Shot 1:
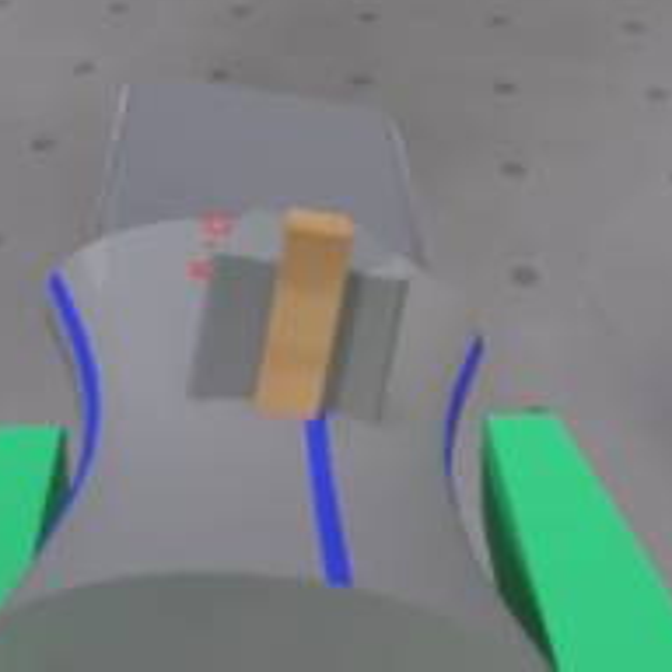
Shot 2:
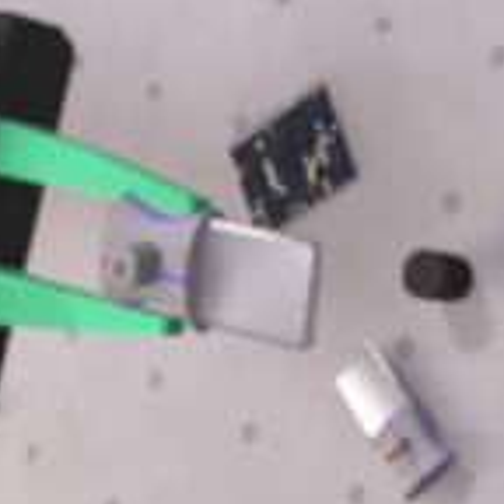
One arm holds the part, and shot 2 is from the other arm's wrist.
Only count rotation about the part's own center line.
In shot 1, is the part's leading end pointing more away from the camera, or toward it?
away
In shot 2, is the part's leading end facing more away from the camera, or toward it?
toward
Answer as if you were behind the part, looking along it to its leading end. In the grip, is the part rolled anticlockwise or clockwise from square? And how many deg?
clockwise, 11°
